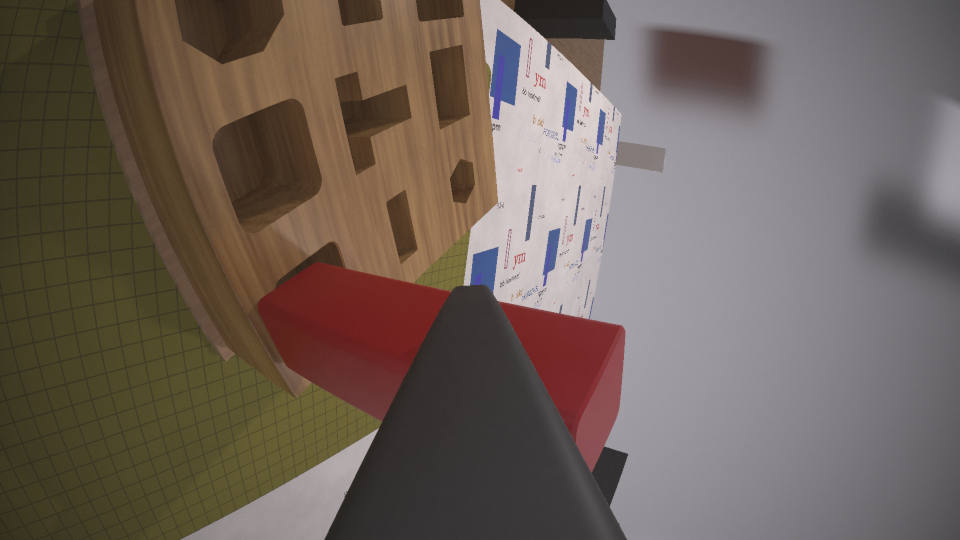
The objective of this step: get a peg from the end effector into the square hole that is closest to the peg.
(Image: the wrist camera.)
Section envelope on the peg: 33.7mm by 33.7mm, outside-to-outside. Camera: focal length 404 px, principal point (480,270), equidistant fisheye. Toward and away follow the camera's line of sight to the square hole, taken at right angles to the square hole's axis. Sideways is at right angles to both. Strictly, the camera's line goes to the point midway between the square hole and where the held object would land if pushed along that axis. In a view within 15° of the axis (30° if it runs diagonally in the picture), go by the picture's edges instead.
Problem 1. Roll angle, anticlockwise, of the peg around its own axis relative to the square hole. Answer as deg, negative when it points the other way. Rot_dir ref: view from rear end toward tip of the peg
-4

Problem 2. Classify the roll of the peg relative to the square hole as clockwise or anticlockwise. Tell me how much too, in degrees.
clockwise, 4 degrees

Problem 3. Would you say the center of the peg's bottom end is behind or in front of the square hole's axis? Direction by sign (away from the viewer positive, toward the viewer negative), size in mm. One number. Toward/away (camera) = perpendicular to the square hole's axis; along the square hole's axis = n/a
-6.0

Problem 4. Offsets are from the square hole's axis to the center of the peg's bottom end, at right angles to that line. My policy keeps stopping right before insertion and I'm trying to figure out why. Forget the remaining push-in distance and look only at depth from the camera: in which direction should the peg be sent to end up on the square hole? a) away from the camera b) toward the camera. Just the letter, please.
a

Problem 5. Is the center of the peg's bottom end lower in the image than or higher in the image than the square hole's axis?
lower

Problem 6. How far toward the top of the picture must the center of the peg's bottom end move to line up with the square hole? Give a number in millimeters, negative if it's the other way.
10.1

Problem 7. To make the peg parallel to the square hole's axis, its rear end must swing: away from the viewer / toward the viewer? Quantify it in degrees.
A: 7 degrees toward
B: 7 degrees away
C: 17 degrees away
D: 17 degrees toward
B

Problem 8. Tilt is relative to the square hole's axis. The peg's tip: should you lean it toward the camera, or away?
toward

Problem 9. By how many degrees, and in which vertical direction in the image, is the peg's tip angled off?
2° down

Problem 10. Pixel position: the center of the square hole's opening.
(318,295)

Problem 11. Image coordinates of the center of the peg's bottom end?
(303,315)

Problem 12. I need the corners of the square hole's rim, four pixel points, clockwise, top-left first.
(272,286), (335,238), (357,303), (304,351)

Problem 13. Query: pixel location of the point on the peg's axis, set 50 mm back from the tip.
(389,349)

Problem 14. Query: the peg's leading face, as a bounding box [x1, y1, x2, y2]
[255, 261, 344, 369]

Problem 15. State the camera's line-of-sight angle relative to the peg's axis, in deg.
35 degrees

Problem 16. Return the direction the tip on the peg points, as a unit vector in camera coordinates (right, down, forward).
[-0.83, -0.14, 0.53]

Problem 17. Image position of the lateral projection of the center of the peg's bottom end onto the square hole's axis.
(322,297)

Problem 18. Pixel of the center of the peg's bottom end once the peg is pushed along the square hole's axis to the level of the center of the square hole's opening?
(299,313)

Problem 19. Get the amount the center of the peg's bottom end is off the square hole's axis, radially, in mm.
11.7 mm
